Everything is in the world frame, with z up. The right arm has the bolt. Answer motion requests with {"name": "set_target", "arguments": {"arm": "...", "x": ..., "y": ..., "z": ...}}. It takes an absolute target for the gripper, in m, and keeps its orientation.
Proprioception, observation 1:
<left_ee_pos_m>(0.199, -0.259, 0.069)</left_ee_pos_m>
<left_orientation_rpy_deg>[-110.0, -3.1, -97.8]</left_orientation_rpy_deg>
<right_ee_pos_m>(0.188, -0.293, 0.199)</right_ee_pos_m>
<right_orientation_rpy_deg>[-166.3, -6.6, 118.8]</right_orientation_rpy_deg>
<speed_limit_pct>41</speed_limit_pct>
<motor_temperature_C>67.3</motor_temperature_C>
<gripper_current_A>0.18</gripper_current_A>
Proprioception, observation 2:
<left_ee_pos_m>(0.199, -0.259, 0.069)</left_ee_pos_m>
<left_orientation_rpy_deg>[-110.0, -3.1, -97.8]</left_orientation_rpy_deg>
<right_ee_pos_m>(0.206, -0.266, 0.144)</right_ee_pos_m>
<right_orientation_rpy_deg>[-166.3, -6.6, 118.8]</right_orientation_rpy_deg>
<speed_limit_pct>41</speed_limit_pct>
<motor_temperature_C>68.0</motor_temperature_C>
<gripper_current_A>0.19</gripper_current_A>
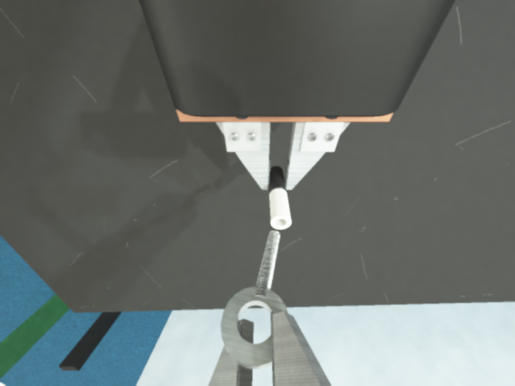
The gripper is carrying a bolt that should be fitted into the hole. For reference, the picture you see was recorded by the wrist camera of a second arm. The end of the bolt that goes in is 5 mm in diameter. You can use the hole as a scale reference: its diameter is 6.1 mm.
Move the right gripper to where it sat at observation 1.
{"name": "set_target", "arguments": {"arm": "right", "x": 0.188, "y": -0.293, "z": 0.199}}

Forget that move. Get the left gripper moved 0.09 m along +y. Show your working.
Now at (0.199, -0.259, 0.069)
Move by (0.000, 0.090, 0.000)
x: 0.199 + 0.000 = 0.199
y: -0.259 + 0.090 = -0.169
z: 0.069 + 0.000 = 0.069
=> {"name": "set_target", "arguments": {"arm": "left", "x": 0.199, "y": -0.169, "z": 0.069}}

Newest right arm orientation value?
[-166.3, -6.6, 118.8]
